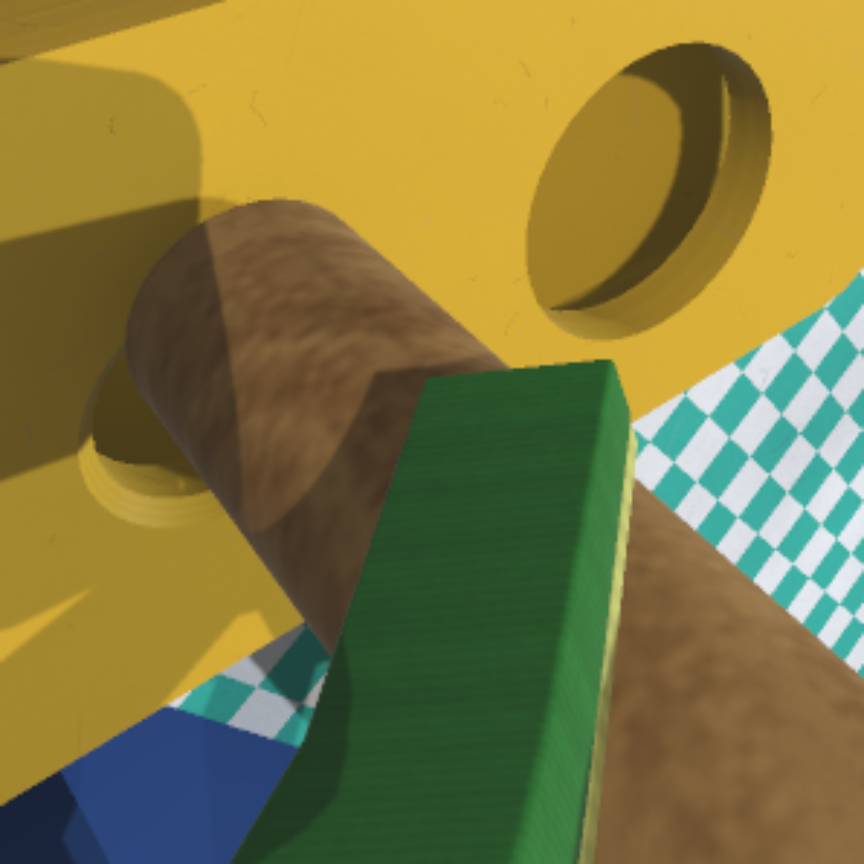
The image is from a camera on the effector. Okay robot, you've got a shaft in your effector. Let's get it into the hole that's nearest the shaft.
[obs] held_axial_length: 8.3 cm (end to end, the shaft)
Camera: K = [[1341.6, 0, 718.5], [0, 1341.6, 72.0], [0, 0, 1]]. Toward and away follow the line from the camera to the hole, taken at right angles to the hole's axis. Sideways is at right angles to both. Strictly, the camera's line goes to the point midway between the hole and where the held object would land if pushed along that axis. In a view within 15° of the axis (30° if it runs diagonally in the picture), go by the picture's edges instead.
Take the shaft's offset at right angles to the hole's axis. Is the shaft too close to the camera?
Yes.

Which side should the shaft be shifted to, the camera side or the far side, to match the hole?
The far side, 9.2 mm.

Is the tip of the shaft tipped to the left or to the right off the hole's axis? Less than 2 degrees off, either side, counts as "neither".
neither

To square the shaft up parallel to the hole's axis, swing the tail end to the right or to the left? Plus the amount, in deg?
right, 2 degrees

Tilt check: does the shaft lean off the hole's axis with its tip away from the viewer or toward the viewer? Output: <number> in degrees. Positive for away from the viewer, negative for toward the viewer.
3

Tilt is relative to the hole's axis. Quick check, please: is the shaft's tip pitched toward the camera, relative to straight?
No

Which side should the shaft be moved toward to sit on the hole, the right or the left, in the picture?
left

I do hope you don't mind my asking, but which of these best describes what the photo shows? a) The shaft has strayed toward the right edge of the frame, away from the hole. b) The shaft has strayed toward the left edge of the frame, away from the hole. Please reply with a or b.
a
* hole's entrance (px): [224, 402]
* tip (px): [254, 313]
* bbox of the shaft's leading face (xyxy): [125, 199, 367, 425]
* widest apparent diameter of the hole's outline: 262 px
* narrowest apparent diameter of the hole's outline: 178 px
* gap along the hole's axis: 3.9 mm
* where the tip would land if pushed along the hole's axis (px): [234, 294]
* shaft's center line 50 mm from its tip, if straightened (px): [600, 660]
